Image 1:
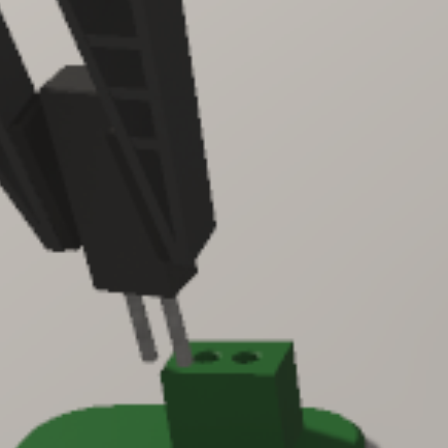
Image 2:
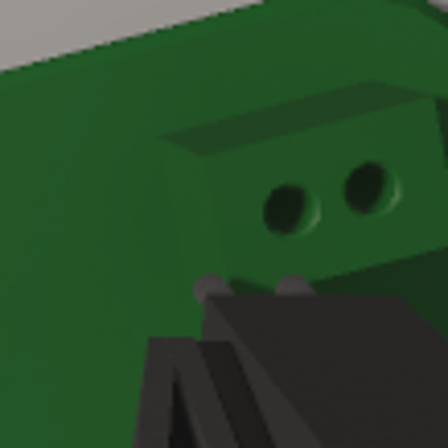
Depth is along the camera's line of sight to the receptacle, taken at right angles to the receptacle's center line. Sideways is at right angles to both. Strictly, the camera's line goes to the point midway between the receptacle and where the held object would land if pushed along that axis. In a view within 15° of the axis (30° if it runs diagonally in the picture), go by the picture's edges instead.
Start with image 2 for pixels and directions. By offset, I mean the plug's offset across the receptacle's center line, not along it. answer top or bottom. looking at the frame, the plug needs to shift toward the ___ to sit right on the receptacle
top
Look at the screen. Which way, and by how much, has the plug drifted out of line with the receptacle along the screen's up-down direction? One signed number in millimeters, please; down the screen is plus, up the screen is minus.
+7.0 mm
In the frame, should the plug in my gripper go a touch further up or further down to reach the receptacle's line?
up
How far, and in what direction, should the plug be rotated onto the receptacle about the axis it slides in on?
15 degrees counterclockwise
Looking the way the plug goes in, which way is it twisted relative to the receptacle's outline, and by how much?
Clockwise, 15°
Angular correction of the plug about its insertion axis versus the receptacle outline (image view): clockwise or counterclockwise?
counterclockwise
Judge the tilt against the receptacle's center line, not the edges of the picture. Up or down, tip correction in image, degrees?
Down 7°
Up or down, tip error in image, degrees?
Up 7°
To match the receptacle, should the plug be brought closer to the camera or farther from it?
Farther
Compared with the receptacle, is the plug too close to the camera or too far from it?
Too close
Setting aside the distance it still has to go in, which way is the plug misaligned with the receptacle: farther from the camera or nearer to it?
Nearer
